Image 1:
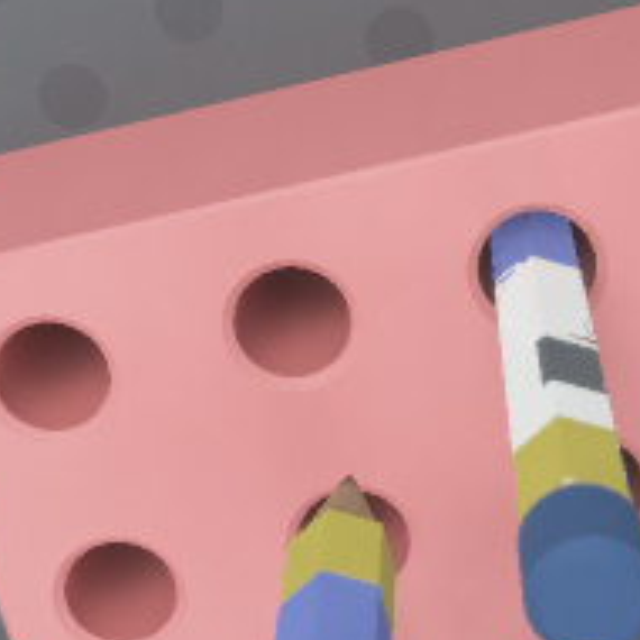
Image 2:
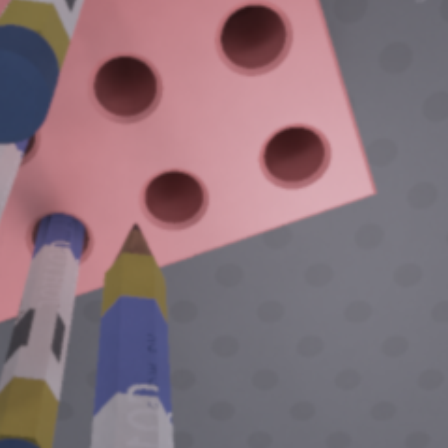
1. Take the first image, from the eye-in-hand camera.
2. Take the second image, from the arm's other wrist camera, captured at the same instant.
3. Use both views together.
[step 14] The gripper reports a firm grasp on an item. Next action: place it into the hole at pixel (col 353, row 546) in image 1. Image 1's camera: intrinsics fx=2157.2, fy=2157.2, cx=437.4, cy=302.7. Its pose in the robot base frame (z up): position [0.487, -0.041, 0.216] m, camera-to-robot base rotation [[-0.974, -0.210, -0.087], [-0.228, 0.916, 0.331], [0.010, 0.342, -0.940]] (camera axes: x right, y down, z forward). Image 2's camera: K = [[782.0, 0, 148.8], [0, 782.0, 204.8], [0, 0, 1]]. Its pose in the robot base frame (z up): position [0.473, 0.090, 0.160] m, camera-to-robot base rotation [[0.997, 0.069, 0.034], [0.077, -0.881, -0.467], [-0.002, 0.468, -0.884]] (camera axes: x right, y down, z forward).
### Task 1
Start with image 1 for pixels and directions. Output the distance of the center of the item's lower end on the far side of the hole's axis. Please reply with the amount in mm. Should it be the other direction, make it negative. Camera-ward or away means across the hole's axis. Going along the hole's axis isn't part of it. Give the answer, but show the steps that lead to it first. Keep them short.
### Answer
Image 1: leading end at [349, 479], hole at [353, 546]
Image 2: leading end at [135, 225], hole at [125, 88]
Let g be the gap along the axis, d the offset away from image 1's camera, and s the offset to the right in image 1
s ≈ -0.7 mm
In image 1 it looks -5.4 mm out along the axis: 0.45 g + 0.9 d = -5.4
In image 2 it looks 20.4 mm out along the axis: 0.33 g - 0.93 d + 0.17 s = 20.4
Solving: g = 18.8 mm, d = -15.4 mm
Final answer: -15.4
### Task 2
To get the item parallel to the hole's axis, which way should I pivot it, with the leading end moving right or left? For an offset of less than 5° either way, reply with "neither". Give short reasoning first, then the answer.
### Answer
Leading end at [349, 479]
20 mm back along its center line: [338, 594]
If it were straight, that would be at [341, 595]
The difference has a component of 2.8 px left
At about 13.81 px/mm, that's 2.8 / 13.81 = 0.2 mm
Its tail end leans asin(0.2 / 20) = 1° that way, so its leading end points right
Final answer: neither
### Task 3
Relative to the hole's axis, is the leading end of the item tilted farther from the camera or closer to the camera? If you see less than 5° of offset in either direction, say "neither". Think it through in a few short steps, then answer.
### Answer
If it were straight, the item would be seen about 25° from end-on
It's seen about 25° from end-on
Its tail end leans 25 - 25 = 0°
Final answer: neither
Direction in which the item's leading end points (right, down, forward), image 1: [0.00, -0.34, 0.94]
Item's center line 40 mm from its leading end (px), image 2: [133, 409]
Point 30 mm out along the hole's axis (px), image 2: [118, 166]
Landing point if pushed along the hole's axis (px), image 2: [137, 172]
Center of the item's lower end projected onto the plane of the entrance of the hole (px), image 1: [355, 391]
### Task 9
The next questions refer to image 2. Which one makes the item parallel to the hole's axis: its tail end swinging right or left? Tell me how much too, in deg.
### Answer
Left, 1°
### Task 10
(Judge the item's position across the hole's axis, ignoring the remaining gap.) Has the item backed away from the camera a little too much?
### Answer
Yes
